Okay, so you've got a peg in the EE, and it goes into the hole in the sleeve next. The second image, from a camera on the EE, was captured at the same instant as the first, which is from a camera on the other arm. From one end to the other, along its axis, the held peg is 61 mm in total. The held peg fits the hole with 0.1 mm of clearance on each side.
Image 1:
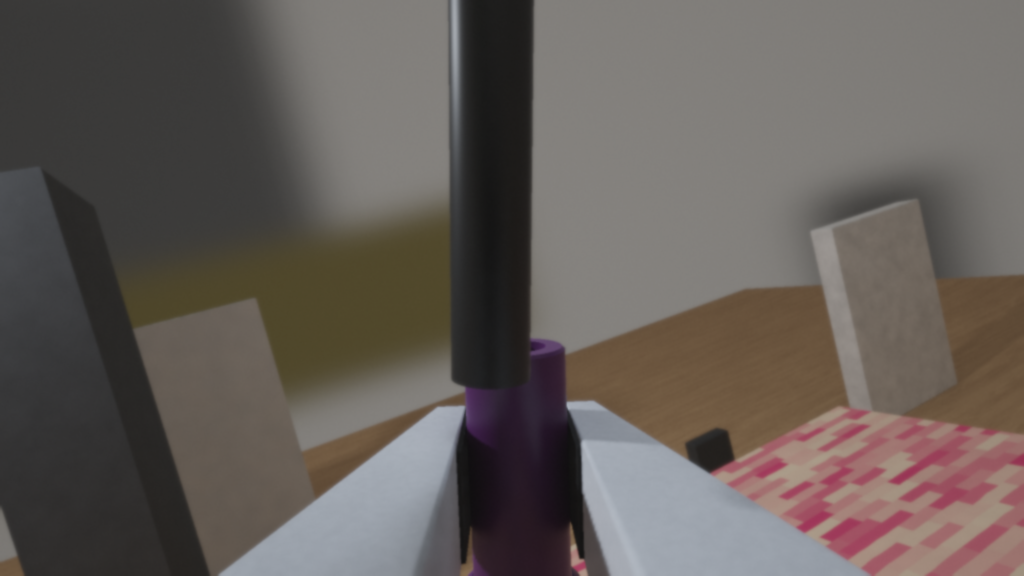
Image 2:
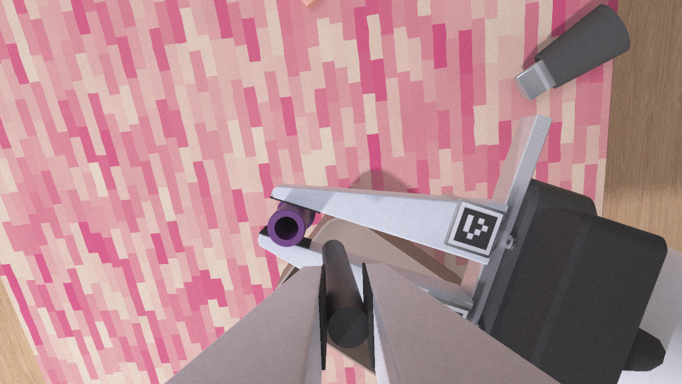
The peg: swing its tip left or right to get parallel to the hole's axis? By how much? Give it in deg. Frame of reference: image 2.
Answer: Right, 3.1°

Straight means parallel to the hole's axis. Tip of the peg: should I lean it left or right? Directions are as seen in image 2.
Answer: Right.

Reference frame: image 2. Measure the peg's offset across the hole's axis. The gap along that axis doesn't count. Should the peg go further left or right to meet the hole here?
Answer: left

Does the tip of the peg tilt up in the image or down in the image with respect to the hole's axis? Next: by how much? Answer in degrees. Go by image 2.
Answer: Down, 1.6°

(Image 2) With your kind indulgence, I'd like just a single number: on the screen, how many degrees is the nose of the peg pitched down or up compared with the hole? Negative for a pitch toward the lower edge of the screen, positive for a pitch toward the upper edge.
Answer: -1.6°

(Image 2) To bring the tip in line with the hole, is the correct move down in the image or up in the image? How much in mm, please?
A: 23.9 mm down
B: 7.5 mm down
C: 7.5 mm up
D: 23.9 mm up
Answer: C
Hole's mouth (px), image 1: (514, 346)
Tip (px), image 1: (490, 377)
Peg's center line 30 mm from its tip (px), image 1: (491, 48)
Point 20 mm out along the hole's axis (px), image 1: (508, 182)
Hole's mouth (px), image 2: (286, 228)
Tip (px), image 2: (333, 250)
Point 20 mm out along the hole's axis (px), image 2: (277, 242)
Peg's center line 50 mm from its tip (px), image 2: (344, 306)
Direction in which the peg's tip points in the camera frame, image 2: [-0.06, -0.08, 0.99]
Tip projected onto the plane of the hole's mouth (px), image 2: (333, 250)
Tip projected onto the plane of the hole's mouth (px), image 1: (490, 381)
